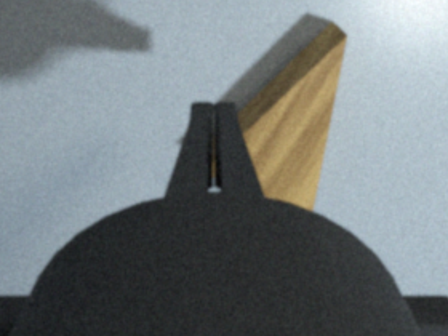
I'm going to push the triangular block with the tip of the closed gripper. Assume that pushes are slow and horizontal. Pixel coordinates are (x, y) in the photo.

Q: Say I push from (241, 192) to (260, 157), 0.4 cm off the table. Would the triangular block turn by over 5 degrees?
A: No
